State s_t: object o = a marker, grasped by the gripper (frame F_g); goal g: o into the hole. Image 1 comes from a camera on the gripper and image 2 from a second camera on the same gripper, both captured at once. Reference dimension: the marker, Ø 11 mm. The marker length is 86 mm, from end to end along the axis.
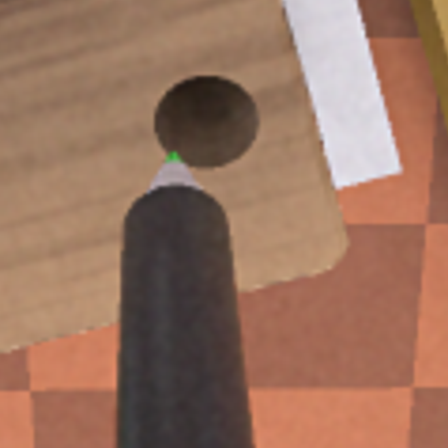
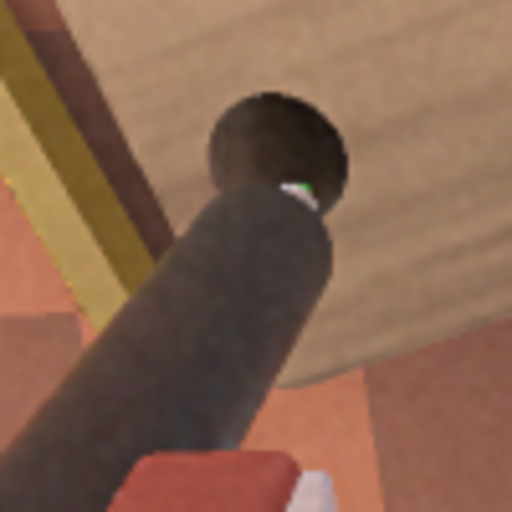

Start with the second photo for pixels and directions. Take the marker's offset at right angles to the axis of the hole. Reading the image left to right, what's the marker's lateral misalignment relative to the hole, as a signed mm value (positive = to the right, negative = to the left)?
+4 mm
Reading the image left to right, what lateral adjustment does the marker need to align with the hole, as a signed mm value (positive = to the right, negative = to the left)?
-4 mm
